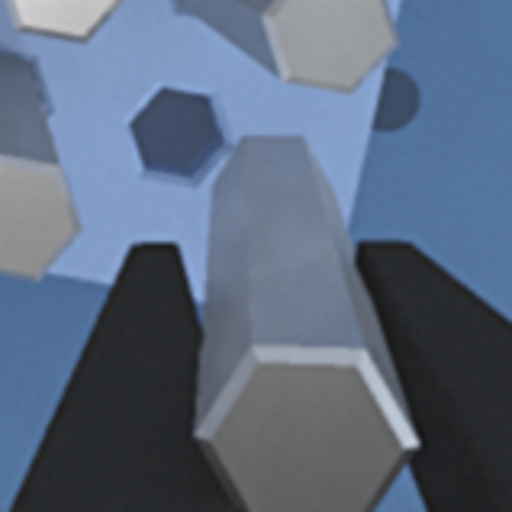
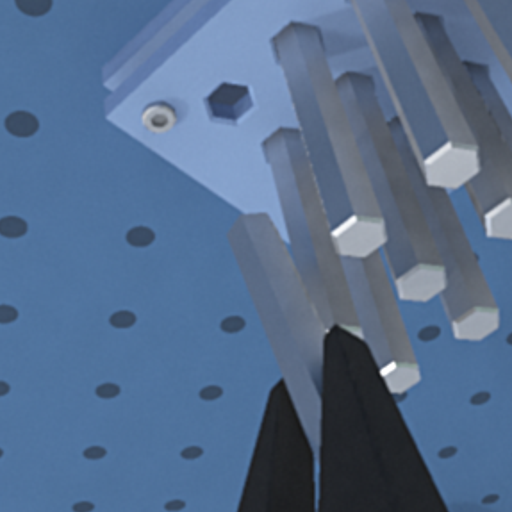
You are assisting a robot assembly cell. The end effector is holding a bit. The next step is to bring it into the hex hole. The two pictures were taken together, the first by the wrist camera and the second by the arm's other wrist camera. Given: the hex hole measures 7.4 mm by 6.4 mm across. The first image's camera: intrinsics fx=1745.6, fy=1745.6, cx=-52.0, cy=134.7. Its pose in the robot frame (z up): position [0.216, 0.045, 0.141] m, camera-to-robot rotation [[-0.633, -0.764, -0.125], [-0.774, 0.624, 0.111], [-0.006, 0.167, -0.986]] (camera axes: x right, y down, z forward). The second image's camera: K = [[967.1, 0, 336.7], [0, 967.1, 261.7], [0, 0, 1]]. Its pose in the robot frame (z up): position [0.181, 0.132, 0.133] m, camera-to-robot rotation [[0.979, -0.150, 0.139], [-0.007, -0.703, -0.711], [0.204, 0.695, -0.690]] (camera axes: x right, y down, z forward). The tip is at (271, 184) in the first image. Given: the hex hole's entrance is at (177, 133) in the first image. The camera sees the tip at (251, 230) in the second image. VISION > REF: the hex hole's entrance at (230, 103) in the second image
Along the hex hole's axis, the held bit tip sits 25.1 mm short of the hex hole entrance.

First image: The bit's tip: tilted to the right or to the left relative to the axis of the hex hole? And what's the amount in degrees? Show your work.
Tip at (271, 184)
30 mm back along its center line: (287, 300)
If it were straight, that would be at (394, 320)
The difference has a component of 106.3 px to the left
At about 23.2 px/mm, that's 106.3 / 23.2 = 4.6 mm
Its back end leans asin(4.6 / 30) = 9° that way, so its tip points to the right
So: right, 9°
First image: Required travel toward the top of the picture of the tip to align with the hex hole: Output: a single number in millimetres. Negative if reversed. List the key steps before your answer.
Tip at (271, 184), hex hole at (177, 133)
Gap along the axis ≈ 25.1 mm
Pushed straight in, it lands at (212, 118)
Its miss has a component of 15.1 px toward the top of the picture
Scale that way ≈ 13.28 px/mm
Offset = 15.1 / 13.28 = 1.1 mm
So: -1.1
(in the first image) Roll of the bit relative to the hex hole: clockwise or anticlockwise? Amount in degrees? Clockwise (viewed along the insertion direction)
anticlockwise, 11°
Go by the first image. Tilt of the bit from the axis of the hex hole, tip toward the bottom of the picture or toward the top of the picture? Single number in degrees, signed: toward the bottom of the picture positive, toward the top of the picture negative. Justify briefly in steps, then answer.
Tip at (271, 184)
30 mm back along its center line: (287, 300)
If it were straight, that would be at (394, 320)
The difference has a component of 18.0 px toward the top of the picture
At about 22.47 px/mm, that's 18.0 / 22.47 = 0.8 mm
Its back end leans asin(0.8 / 30) = 2° that way, so its tip points toward the bottom of the picture
So: 2
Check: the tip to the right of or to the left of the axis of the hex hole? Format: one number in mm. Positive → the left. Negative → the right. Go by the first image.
-2.5
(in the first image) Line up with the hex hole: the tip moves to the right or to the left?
left
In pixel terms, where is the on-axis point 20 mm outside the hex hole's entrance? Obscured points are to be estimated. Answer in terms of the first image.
(216, 186)
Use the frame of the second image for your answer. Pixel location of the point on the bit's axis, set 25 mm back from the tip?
(305, 355)
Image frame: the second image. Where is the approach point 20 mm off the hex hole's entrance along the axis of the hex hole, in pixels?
(249, 189)
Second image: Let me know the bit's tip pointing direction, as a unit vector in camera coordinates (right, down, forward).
[-0.32, -0.60, 0.74]
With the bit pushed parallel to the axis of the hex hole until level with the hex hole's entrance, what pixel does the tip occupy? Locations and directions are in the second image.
(227, 119)
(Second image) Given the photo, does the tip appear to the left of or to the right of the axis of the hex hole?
left
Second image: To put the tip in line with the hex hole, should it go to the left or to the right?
right
